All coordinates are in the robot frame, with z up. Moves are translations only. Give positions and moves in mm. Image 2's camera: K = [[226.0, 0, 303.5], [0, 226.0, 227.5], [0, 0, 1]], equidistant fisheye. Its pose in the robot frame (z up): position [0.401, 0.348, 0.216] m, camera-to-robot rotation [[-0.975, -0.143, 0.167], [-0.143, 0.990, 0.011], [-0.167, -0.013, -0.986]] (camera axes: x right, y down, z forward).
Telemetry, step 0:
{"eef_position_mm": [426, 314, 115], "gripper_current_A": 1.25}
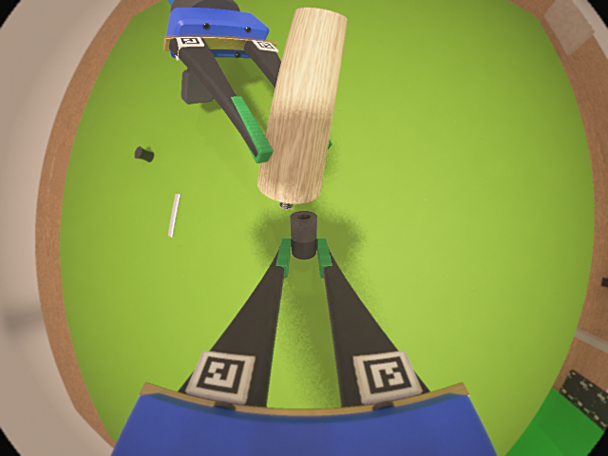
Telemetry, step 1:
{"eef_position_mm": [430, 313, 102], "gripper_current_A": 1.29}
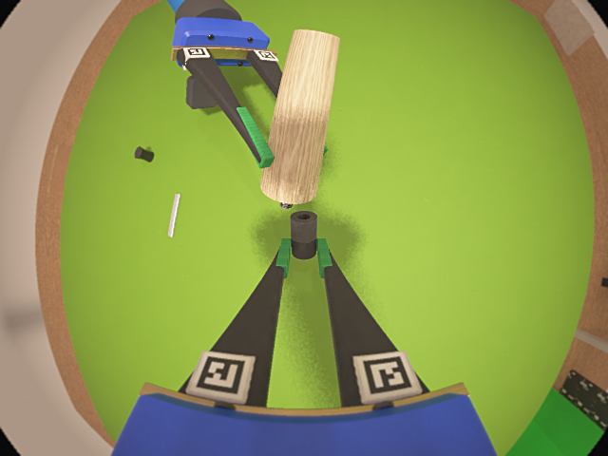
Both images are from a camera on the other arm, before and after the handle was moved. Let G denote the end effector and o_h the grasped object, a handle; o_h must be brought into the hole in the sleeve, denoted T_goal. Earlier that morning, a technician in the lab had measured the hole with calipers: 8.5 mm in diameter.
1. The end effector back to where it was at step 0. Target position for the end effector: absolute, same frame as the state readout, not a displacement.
[426, 314, 115]
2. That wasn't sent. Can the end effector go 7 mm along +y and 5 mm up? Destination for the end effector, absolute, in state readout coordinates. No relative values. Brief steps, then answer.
Now at [430, 313, 102]
Move by [0, 7, 5]
x: 430 + 0 = 430
y: 313 + 7 = 320
z: 102 + 5 = 107
Answer: [430, 320, 107]
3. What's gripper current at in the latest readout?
1.29 A
